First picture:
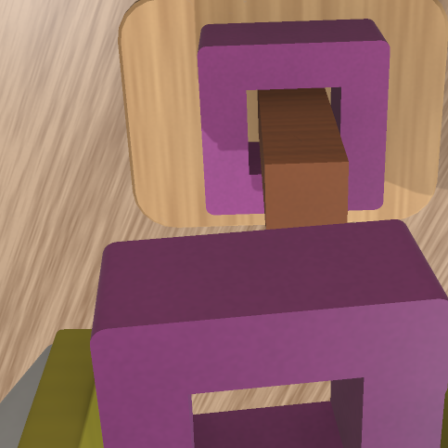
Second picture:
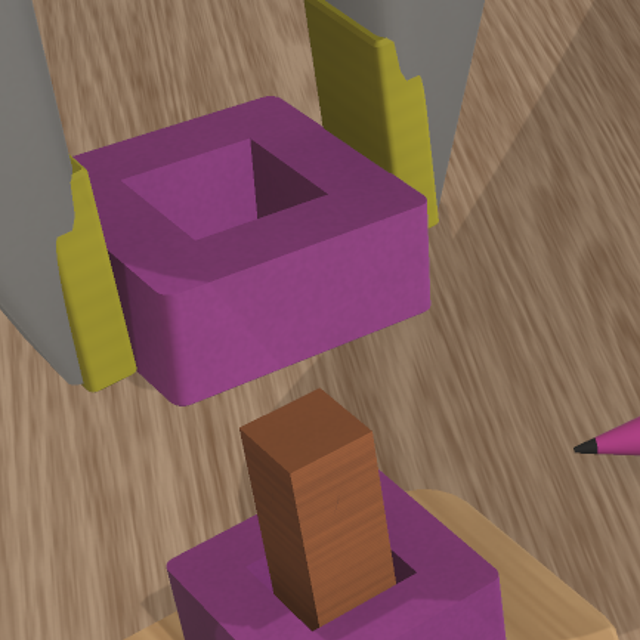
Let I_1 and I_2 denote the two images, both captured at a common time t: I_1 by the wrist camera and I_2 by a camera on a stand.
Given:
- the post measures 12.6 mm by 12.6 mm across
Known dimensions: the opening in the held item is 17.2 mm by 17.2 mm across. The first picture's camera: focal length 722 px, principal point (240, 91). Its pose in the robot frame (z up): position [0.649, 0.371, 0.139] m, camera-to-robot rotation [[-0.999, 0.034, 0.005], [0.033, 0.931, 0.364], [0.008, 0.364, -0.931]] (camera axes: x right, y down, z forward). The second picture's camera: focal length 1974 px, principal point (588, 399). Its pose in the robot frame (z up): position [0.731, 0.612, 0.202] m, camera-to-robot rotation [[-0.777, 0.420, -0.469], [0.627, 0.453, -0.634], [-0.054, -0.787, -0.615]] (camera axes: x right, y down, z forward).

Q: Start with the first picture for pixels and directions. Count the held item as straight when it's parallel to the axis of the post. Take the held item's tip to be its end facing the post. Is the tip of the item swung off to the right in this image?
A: No.
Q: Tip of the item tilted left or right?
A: Left
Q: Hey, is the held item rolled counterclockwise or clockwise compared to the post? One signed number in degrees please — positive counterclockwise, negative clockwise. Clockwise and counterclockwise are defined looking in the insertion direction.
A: 0.0
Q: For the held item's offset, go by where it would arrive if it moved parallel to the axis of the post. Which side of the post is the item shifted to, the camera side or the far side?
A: The far side, 4 mm.
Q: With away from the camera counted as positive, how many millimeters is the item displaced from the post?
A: 4 mm
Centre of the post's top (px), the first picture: (306, 200)
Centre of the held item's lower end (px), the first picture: (260, 352)
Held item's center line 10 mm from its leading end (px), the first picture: (271, 417)
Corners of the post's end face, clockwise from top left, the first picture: (264, 164), (348, 161), (347, 234), (266, 236)
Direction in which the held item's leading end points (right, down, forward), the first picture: [-0.10, -0.36, 0.93]
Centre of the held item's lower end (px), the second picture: (234, 294)
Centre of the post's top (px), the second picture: (305, 429)
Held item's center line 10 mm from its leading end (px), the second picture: (227, 221)
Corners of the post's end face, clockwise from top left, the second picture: (238, 427), (319, 387), (372, 431), (290, 473)
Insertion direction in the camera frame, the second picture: [0.05, 0.79, 0.62]
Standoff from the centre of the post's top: 28 mm
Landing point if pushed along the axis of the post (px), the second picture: (270, 472)
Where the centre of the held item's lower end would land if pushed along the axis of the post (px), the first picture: (254, 227)
